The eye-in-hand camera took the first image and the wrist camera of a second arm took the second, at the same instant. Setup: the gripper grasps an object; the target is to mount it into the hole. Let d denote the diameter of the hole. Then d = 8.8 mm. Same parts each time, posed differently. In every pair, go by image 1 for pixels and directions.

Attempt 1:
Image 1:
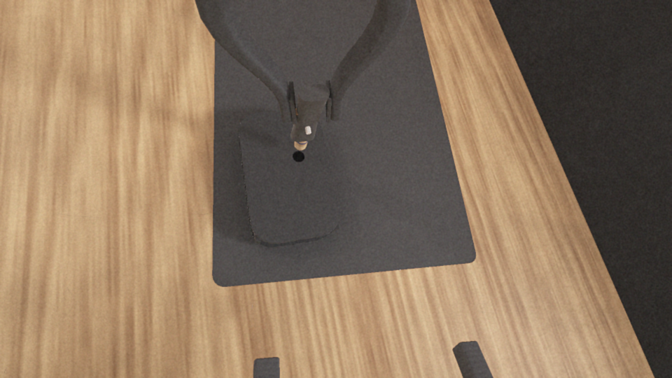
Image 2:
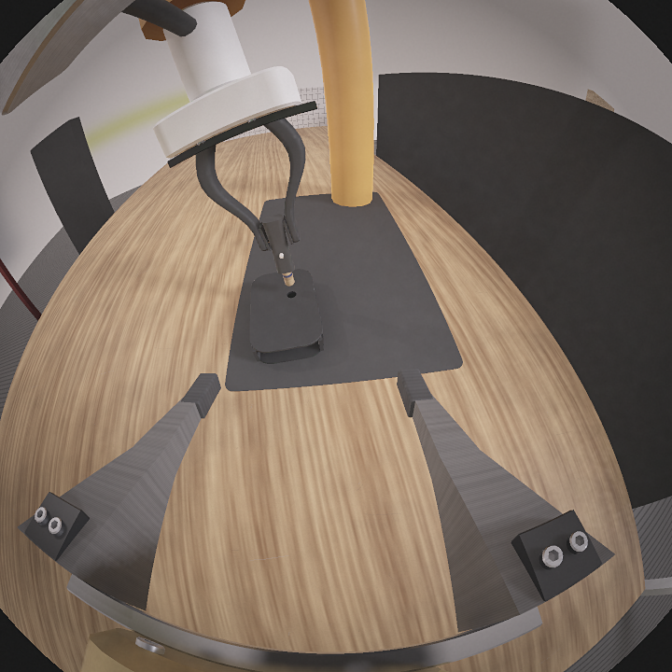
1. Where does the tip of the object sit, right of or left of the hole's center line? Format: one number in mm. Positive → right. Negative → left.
-1.5
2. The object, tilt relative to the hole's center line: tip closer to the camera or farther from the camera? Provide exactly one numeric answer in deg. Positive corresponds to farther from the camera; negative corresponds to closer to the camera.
6
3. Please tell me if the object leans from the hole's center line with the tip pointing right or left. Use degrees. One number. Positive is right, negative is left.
1
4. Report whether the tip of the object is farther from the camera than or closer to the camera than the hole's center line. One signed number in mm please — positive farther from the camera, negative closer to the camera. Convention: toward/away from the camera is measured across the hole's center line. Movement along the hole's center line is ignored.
3.7
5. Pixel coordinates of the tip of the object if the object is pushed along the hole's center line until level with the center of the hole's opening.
[298, 151]
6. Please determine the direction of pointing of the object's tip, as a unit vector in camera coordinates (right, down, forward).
[-0.20, 0.24, 0.95]

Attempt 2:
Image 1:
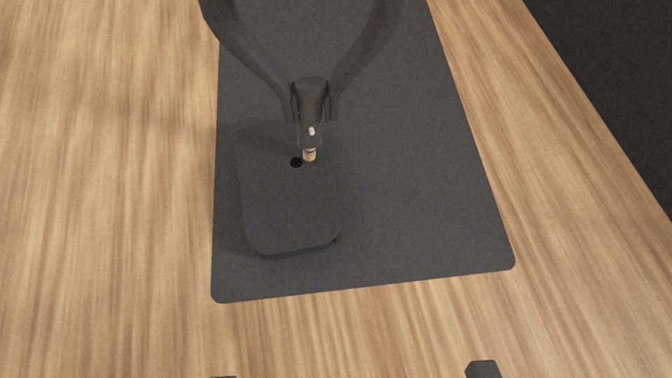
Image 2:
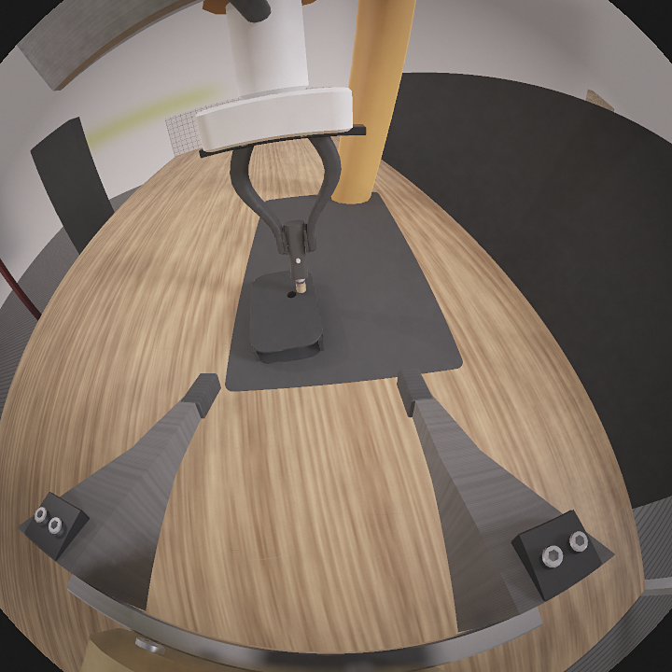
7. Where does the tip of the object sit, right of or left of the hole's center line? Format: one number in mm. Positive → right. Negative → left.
9.0
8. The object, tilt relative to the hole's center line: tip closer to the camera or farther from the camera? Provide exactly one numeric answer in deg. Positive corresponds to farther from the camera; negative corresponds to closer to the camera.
-1
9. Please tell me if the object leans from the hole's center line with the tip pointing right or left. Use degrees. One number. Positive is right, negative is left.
-2
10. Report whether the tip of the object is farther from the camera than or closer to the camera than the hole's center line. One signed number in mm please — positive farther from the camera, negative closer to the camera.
3.3
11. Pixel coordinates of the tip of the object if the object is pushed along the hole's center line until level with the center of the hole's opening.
[309, 157]
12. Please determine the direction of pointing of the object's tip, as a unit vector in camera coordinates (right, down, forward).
[-0.08, 0.44, 0.90]

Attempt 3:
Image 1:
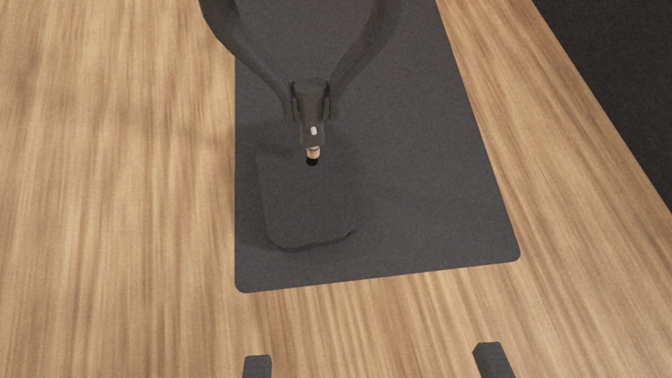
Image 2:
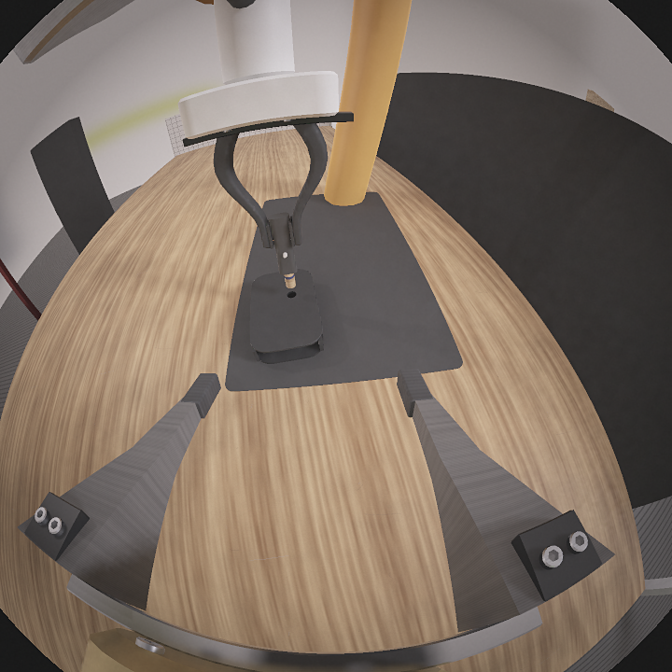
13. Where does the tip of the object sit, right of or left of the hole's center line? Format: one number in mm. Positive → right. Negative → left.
1.2
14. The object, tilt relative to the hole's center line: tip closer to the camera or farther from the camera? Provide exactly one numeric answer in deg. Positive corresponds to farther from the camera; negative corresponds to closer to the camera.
0
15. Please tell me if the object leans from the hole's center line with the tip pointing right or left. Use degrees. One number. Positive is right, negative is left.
0
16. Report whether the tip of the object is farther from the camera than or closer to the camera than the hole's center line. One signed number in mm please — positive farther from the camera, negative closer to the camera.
-0.6
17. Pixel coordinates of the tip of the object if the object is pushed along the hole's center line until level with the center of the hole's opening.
[313, 161]
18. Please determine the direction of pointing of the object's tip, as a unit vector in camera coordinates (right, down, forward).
[-0.04, 0.39, 0.92]

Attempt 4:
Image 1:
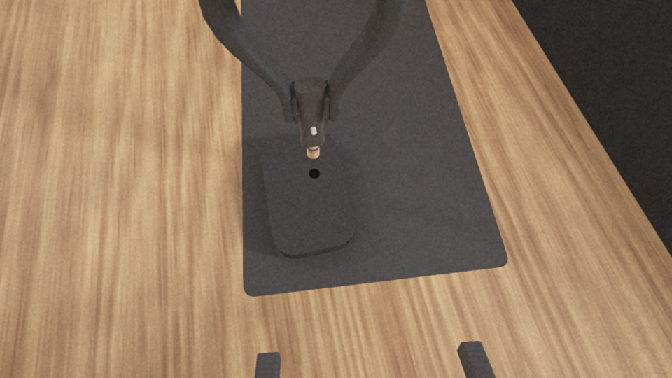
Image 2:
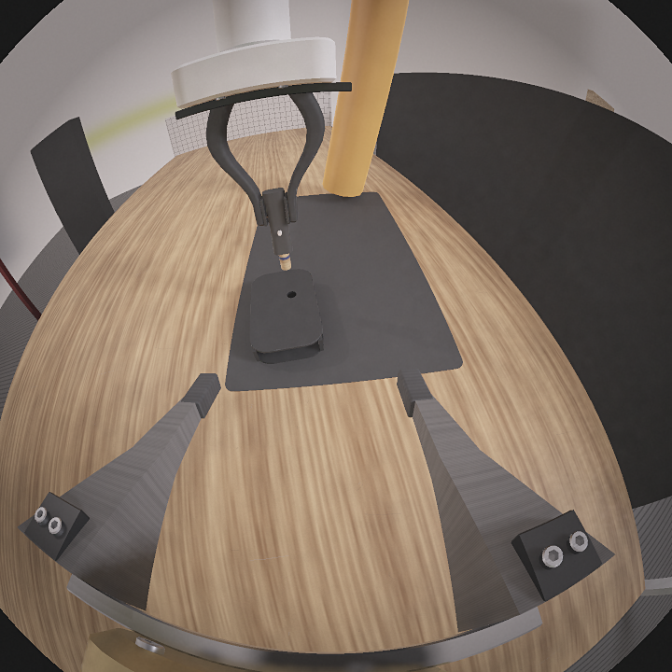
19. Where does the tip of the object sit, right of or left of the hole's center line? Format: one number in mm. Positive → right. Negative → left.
0.0
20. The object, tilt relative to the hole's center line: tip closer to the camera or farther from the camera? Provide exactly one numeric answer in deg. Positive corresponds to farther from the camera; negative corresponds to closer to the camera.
0
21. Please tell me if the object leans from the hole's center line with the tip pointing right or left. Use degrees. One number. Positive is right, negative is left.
0
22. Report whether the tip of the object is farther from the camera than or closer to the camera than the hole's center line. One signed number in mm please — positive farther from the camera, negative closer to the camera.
0.0
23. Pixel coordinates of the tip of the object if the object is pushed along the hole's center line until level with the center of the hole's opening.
[314, 173]
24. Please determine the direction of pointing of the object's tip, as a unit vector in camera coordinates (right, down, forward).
[-0.04, 0.39, 0.92]
